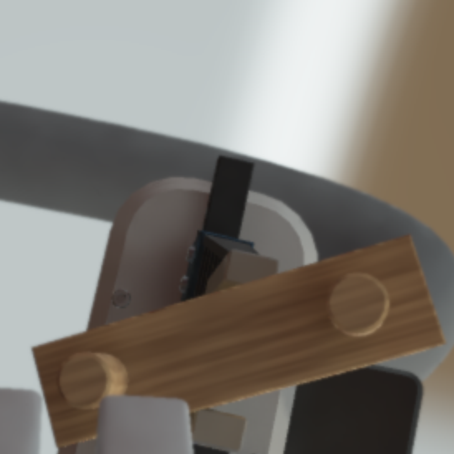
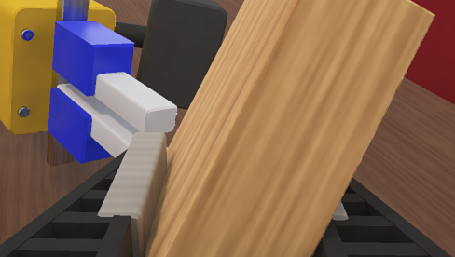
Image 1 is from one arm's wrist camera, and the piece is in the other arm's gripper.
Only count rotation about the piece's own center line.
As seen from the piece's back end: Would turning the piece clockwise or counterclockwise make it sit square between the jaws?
Counterclockwise
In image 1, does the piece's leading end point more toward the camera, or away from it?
Toward
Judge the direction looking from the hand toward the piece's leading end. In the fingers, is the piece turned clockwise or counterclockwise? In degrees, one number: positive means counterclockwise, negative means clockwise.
-26.8
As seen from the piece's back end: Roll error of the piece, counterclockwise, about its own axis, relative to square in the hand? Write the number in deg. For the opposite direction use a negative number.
-26.8
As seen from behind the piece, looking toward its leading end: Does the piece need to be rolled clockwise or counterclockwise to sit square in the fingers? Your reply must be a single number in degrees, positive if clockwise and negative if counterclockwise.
-26.8
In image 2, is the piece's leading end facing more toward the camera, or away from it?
Away
